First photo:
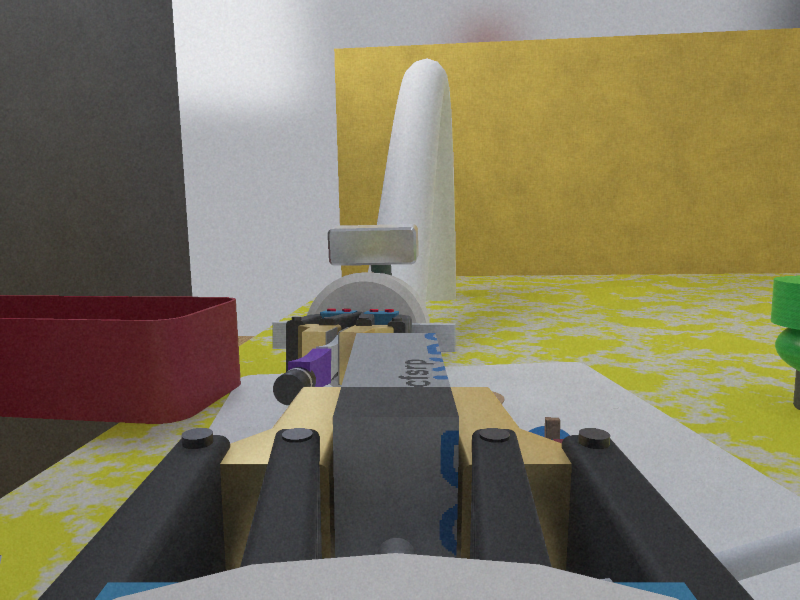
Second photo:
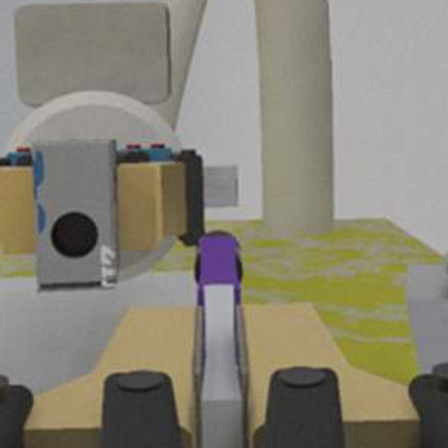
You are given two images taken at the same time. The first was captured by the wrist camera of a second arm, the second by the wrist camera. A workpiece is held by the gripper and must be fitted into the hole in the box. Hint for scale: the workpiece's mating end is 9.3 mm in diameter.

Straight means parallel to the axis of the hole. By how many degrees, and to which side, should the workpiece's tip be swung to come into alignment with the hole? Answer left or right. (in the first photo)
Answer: 7 degrees, right
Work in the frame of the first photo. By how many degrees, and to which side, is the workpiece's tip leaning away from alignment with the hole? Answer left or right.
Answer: 7 degrees, left
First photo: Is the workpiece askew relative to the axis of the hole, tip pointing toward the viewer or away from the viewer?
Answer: Toward
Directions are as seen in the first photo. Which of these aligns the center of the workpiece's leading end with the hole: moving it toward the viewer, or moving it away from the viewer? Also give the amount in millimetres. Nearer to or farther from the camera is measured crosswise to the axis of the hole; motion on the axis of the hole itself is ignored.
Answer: Toward, 9.9 mm
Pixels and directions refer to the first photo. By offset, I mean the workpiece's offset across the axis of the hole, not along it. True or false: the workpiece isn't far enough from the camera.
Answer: False
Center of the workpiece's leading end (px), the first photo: (288, 389)
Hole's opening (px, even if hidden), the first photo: (396, 421)
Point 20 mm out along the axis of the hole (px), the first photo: (396, 394)
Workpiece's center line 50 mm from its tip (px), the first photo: (323, 364)
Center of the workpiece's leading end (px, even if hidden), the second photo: (218, 251)
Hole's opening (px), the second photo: (74, 235)
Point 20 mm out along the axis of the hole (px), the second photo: (68, 245)
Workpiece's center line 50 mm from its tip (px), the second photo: (220, 336)
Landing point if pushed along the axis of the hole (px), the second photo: (207, 236)
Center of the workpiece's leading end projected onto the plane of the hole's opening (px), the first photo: (267, 427)
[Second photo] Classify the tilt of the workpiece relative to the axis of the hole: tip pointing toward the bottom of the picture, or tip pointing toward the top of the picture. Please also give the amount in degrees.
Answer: Up, 8 degrees
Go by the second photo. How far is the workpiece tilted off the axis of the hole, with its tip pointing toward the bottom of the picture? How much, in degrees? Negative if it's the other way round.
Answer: -8
